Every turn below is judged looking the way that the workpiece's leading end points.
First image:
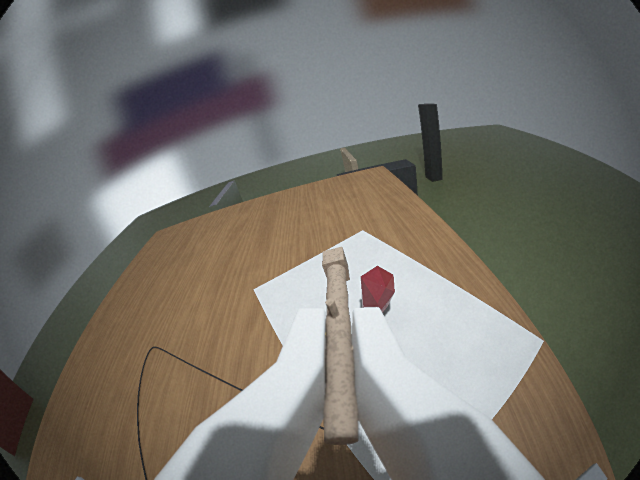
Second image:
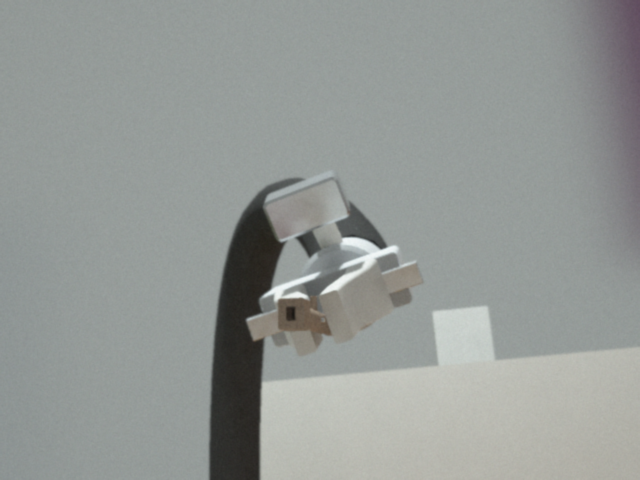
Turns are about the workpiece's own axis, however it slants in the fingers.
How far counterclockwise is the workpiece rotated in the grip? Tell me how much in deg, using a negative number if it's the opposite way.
16
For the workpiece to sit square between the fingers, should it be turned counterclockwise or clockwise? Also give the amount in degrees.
16 degrees clockwise
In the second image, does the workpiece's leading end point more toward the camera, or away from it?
toward
